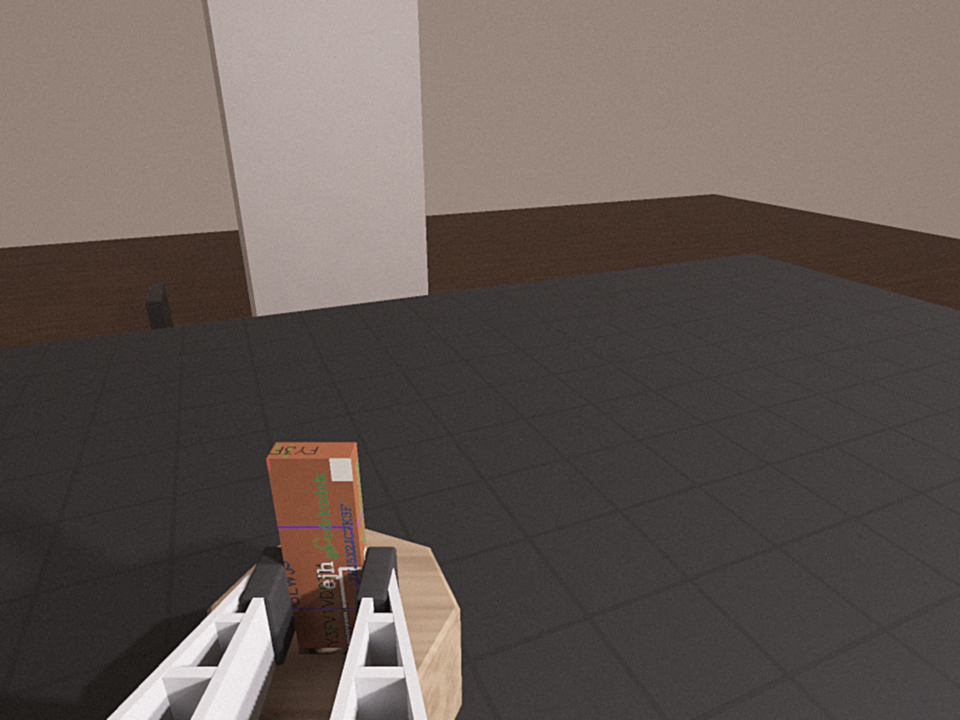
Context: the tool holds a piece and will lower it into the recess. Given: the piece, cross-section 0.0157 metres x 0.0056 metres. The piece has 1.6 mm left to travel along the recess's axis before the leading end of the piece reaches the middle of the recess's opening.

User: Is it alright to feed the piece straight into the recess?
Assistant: Yes. It's lined up and straight, so slide it straight in.
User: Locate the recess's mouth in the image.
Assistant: (338, 642)
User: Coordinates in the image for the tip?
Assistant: (337, 638)
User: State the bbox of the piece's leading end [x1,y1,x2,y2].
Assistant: [298, 627, 374, 648]
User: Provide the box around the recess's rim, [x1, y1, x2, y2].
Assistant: [297, 630, 377, 654]
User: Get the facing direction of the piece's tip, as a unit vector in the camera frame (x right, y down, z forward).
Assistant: [0.00, 0.92, 0.40]
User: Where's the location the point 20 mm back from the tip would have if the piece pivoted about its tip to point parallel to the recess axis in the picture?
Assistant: (328, 568)
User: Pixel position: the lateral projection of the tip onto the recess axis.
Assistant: (337, 636)
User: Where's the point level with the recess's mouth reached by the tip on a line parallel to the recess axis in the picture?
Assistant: (338, 643)
